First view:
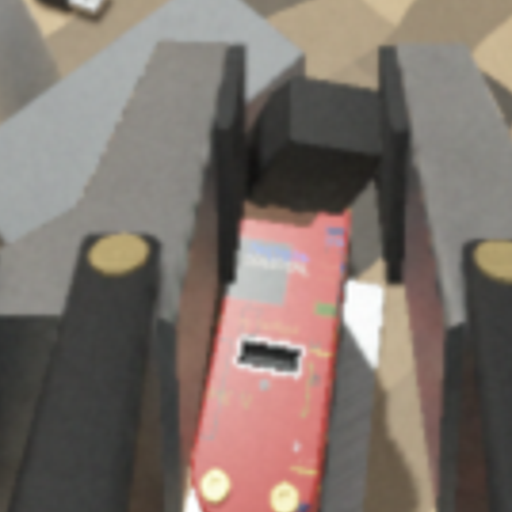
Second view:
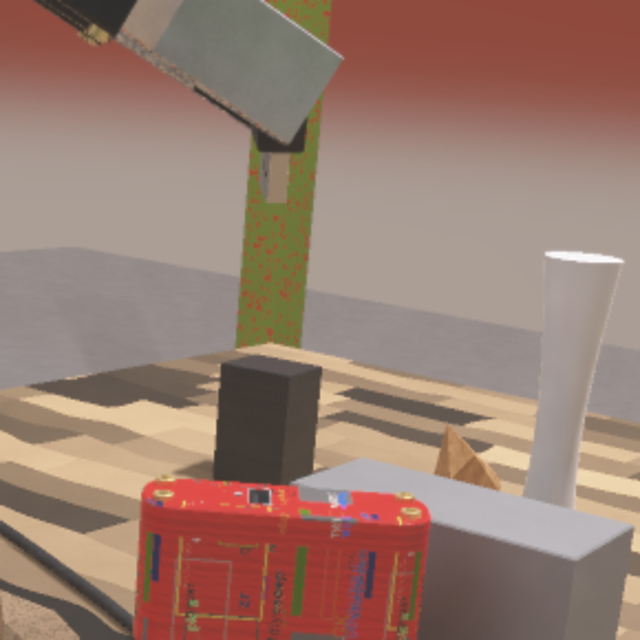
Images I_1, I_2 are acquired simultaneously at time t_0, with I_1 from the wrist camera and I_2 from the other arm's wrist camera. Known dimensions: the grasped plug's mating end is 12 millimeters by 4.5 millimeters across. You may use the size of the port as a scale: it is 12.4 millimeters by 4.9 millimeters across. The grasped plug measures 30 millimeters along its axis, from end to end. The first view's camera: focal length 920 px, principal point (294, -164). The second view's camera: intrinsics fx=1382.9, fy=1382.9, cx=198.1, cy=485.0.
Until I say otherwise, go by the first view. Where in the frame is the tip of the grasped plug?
(270, 207)

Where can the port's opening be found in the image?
(269, 356)

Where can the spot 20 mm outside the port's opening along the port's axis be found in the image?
(266, 319)

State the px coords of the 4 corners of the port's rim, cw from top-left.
(241, 337), (302, 348), (298, 375), (236, 364)

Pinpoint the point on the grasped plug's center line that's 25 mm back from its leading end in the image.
(324, 131)

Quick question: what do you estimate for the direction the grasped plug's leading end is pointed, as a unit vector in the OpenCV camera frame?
[-0.29, 0.67, 0.69]

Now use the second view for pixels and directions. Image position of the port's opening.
(259, 496)

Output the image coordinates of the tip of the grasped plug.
(272, 193)

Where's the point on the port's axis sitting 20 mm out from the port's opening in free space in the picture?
(266, 417)

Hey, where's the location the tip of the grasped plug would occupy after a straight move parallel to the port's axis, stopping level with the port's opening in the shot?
(247, 498)

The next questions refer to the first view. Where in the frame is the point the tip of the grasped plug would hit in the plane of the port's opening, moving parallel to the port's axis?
(279, 374)

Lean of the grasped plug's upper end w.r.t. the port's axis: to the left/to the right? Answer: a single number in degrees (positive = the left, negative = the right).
-17

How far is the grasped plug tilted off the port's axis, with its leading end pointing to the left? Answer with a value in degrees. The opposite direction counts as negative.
17

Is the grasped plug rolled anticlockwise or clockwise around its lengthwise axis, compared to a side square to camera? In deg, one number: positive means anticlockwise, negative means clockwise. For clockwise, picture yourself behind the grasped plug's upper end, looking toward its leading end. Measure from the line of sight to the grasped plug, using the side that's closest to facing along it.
32

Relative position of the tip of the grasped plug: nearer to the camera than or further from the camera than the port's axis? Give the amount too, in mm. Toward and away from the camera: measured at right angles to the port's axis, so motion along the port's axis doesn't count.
nearer, 3 mm

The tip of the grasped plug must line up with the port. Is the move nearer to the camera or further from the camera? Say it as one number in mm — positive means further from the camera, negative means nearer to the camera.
3

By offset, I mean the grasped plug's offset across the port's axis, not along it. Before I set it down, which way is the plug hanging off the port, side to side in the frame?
Right

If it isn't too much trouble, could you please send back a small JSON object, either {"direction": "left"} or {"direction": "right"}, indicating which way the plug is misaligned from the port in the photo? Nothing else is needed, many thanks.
{"direction": "right"}

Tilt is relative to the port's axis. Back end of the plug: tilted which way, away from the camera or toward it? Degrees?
Toward the camera, 5°

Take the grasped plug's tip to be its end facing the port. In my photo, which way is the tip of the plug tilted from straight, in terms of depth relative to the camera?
Away from the camera

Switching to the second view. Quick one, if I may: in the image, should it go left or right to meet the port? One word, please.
right

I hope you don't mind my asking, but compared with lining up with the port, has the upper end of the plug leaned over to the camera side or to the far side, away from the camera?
Camera side
